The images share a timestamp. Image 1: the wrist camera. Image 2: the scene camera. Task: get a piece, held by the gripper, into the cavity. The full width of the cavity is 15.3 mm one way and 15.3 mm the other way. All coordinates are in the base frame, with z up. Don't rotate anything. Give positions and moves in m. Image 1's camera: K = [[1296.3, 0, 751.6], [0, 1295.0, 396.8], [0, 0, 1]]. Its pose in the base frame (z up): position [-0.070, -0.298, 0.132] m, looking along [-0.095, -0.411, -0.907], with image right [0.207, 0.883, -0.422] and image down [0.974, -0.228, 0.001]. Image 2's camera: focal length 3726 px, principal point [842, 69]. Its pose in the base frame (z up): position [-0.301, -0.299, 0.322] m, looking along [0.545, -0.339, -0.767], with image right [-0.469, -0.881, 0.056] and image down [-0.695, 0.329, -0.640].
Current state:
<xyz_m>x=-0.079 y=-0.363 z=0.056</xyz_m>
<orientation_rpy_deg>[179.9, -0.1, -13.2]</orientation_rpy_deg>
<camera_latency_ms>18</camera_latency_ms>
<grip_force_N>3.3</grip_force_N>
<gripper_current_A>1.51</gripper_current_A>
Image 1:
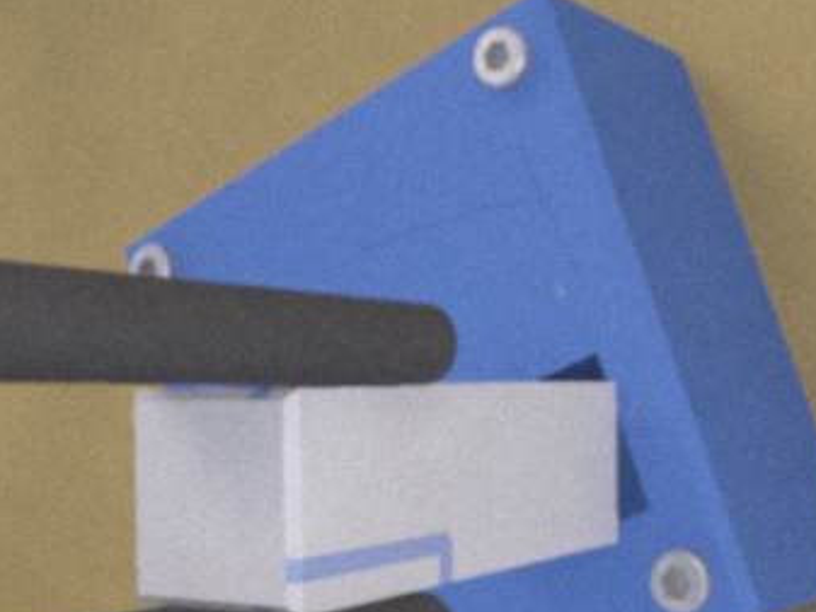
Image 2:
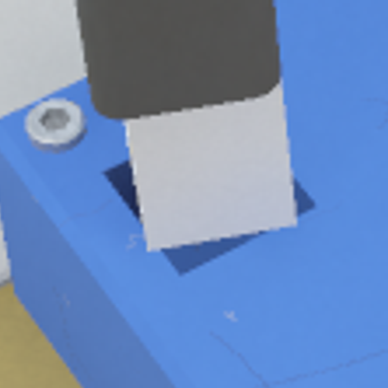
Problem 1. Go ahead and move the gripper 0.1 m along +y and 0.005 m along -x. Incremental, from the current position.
x=-0.005 y=0.100 z=0.000
